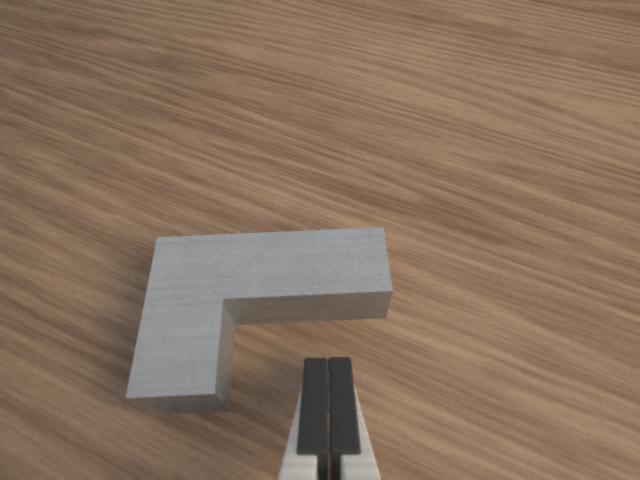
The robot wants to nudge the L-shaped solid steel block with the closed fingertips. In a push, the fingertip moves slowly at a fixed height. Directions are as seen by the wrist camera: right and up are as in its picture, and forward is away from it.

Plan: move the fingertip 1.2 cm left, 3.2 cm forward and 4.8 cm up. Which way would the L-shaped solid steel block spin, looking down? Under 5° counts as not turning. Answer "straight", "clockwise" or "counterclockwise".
counterclockwise
